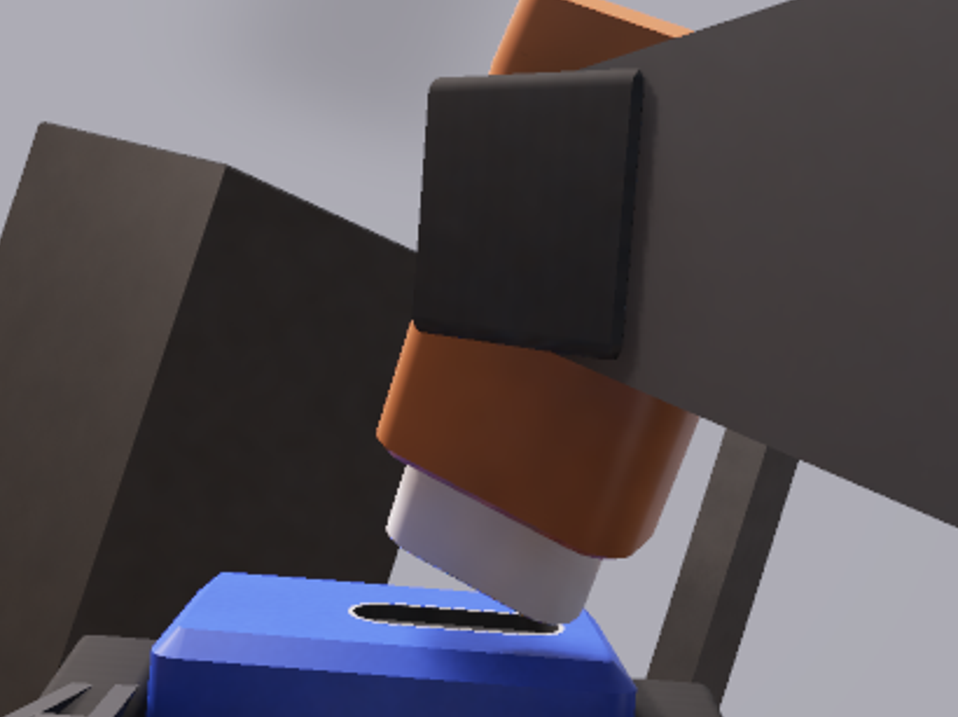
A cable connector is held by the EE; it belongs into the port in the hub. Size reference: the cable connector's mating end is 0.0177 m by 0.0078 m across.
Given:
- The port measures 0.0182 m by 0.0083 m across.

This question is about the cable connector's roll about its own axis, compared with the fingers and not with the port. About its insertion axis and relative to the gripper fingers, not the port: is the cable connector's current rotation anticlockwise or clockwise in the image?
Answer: anticlockwise
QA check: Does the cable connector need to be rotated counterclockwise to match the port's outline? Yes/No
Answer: Yes
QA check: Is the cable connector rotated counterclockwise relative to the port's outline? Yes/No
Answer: No
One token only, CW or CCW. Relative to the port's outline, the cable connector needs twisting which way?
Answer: CCW
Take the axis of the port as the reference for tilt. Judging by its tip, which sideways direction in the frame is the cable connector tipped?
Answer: Left
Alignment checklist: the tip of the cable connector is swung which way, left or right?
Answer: left
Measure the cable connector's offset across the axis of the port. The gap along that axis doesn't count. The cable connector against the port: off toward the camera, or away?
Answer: toward the camera
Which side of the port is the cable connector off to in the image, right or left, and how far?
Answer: Right, 2 mm
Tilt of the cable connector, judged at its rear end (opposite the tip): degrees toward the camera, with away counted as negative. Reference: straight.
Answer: 18.8°
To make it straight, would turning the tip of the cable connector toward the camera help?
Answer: Yes
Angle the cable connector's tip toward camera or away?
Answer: toward
